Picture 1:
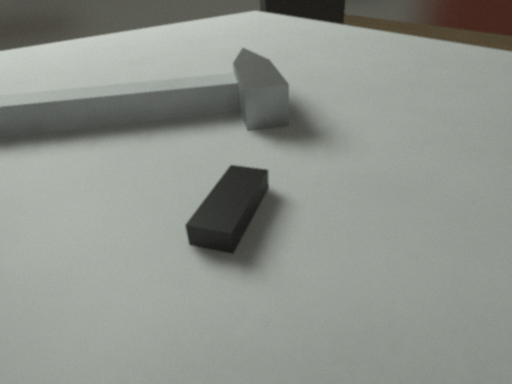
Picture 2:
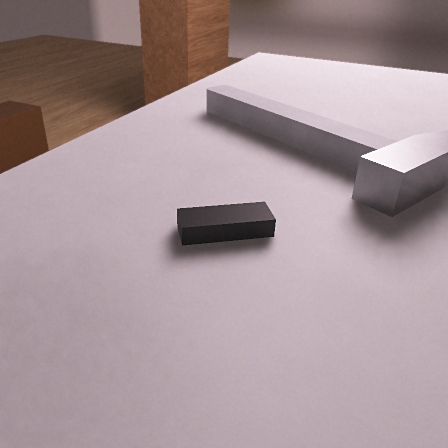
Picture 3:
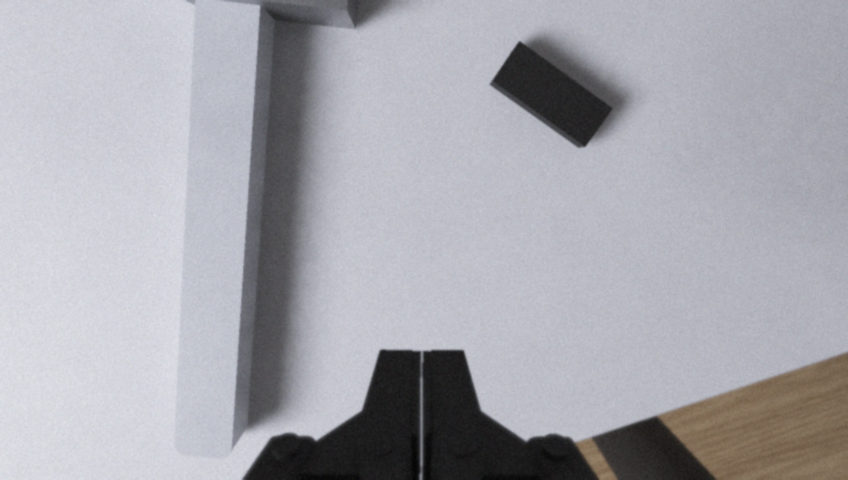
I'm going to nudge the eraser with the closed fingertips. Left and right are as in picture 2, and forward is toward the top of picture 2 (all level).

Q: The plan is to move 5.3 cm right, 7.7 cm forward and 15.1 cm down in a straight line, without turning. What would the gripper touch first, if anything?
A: The hammer
